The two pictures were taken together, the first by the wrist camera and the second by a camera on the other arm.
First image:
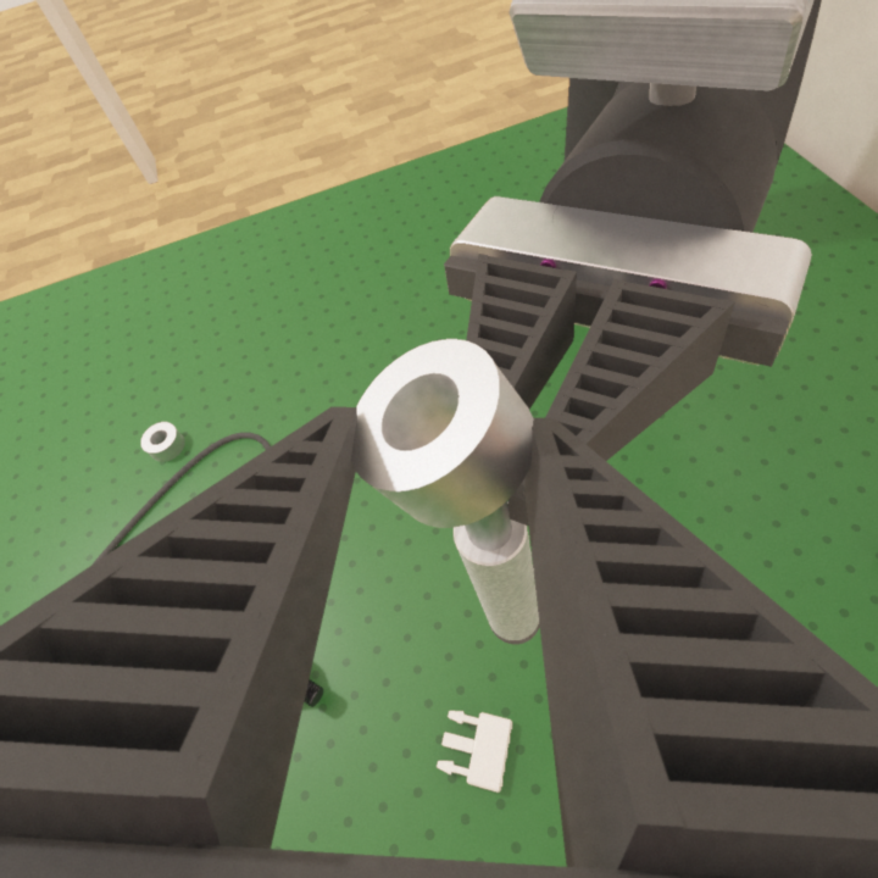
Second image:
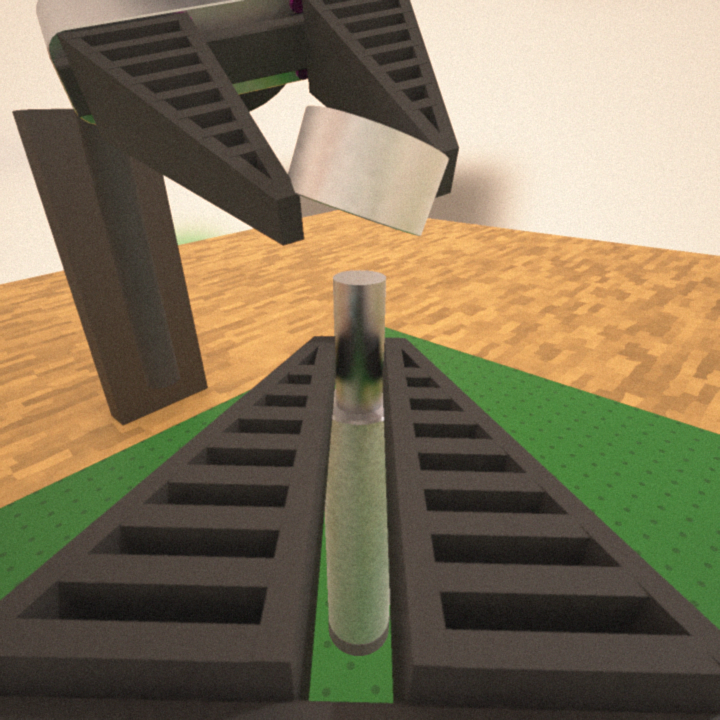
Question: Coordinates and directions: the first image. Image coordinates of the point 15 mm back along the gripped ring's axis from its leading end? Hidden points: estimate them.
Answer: (423, 415)
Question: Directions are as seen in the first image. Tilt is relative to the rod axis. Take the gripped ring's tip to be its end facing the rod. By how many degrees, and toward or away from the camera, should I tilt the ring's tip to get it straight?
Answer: 7 degrees, away from the camera.
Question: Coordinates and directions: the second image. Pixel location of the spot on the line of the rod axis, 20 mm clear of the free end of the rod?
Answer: (359, 183)
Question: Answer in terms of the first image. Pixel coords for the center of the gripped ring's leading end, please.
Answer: (462, 454)
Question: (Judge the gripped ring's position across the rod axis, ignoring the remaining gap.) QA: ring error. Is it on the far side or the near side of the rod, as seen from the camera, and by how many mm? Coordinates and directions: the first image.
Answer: Near side, 3.6 mm
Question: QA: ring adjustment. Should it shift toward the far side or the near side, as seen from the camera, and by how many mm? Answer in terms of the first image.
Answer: Far side, 3.6 mm
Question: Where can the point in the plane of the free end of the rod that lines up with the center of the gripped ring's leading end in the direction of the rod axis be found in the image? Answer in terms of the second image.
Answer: (353, 273)
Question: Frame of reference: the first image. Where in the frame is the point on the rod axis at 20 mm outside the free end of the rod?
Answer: (458, 420)
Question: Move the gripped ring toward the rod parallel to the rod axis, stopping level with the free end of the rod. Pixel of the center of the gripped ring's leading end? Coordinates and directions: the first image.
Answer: (471, 485)
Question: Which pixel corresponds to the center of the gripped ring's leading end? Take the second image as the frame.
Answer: (353, 212)
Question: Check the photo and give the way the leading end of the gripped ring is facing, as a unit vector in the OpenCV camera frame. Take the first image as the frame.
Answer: [0.50, 0.49, 0.71]
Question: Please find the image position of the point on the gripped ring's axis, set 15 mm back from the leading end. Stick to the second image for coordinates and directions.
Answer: (375, 142)
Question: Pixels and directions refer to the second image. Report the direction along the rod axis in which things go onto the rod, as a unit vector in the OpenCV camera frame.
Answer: [0.00, 0.90, 0.44]
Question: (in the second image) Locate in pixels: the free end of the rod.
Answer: (359, 277)
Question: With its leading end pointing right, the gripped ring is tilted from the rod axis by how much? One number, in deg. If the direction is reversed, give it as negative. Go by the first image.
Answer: 19
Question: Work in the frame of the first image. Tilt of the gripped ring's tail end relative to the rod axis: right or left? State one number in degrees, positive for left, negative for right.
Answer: 19
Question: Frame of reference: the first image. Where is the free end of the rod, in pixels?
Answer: (473, 470)
